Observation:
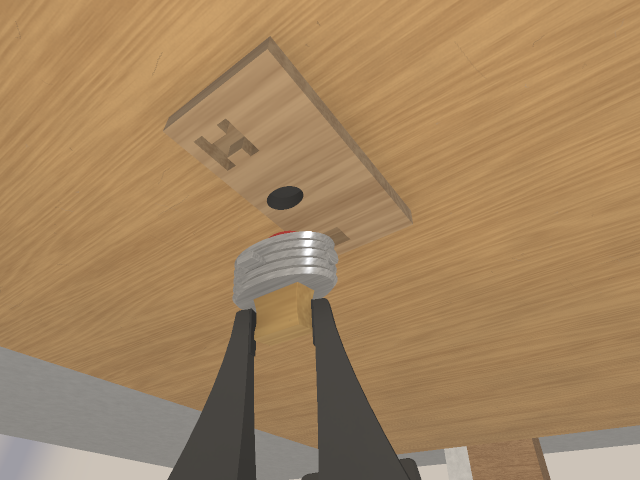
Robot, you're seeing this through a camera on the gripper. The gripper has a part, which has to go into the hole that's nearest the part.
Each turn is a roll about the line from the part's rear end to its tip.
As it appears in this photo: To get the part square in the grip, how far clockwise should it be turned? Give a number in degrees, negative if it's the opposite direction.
24

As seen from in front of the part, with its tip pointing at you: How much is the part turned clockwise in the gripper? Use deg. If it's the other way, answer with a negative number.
24
